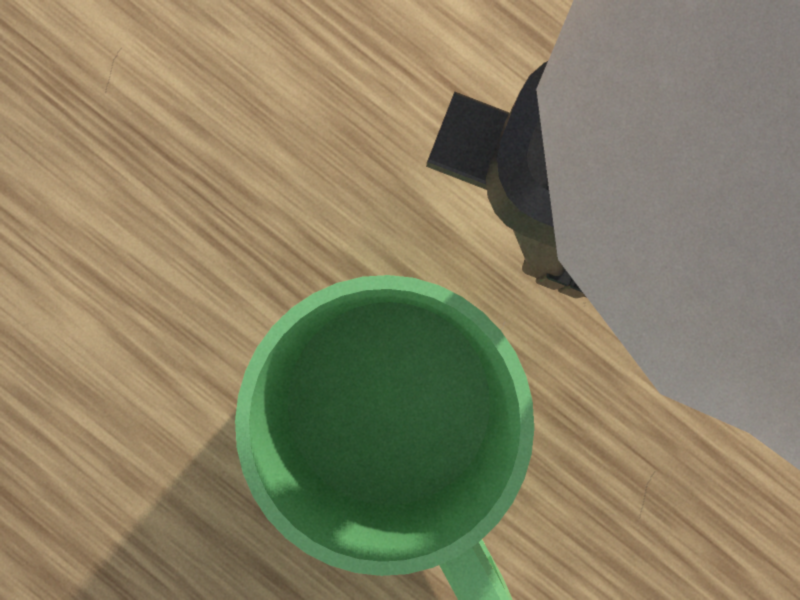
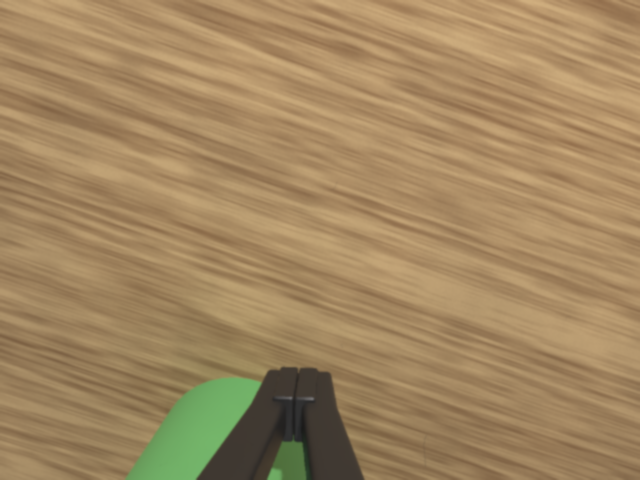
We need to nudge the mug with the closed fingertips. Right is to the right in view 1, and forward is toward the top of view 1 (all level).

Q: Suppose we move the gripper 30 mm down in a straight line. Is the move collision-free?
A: Yes
